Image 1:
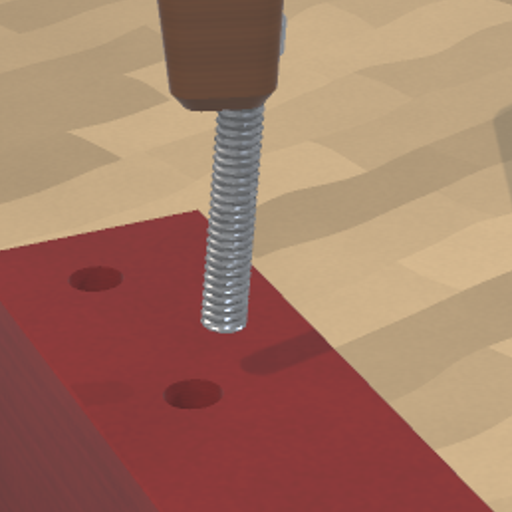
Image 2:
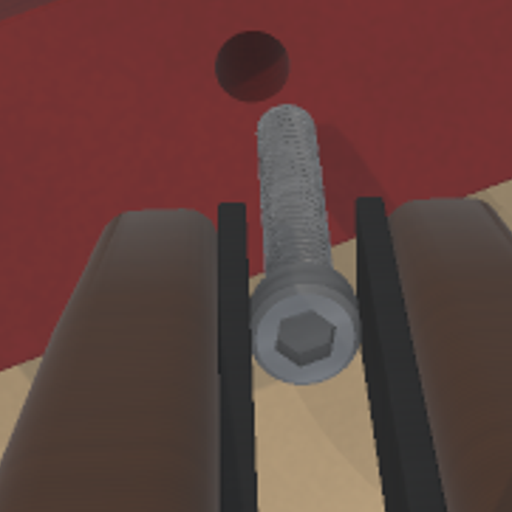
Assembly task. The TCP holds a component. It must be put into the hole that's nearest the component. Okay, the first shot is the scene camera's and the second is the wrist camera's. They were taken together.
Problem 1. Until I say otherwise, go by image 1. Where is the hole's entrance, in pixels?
(193, 394)
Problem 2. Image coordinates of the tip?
(223, 323)
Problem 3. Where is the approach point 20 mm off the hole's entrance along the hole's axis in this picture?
(184, 177)
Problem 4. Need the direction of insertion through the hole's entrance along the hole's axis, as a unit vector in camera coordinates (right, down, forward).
[0.00, 0.91, 0.41]
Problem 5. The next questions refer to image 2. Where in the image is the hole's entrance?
(252, 66)
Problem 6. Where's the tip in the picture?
(286, 130)
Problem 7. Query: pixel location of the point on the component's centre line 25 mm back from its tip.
(303, 312)
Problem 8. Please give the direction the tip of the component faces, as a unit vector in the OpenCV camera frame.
[-0.10, -0.24, 0.96]
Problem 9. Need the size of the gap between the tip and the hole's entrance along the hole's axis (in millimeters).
5 mm
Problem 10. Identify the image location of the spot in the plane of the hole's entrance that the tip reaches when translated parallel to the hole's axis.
(283, 105)
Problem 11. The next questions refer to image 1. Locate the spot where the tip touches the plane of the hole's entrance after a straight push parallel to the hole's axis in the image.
(225, 380)
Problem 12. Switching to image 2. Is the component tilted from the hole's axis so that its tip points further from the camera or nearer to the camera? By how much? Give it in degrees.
Nearer, 6°
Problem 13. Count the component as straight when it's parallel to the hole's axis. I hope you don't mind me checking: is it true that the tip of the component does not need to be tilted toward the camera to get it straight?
Yes
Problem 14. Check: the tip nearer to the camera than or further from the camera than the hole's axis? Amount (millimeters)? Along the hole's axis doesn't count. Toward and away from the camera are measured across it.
Further, 3 mm
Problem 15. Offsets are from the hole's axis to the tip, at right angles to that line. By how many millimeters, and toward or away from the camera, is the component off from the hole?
3 mm away from the camera.
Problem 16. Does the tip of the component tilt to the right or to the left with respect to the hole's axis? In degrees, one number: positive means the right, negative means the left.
0
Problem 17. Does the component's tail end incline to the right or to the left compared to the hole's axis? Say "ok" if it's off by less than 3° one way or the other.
ok
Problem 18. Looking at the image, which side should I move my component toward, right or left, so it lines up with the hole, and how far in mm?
Left, 2 mm
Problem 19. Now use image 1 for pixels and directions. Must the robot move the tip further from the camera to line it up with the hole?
No
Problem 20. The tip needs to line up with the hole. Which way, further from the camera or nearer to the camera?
Nearer
